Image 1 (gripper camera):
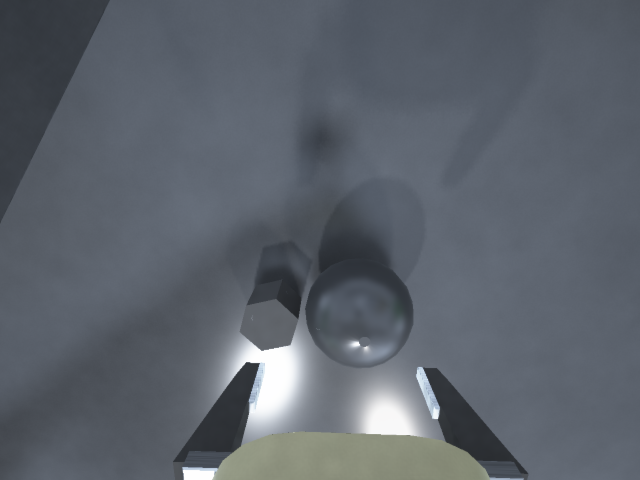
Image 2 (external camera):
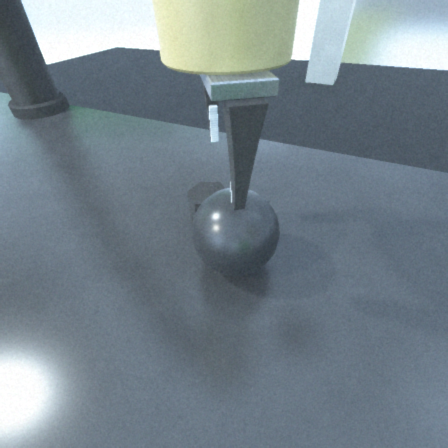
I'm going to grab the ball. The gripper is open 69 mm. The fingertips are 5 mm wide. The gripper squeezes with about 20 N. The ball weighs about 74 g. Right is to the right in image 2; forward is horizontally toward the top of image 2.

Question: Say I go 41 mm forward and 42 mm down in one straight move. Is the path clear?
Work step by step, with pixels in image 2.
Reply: Path of the gripper's tip: (223, 166) to (225, 185)
Height above the table: 76 mm to 35 mm
After 22 mm, a finger hits the ball at (237, 205).
Answer: No.
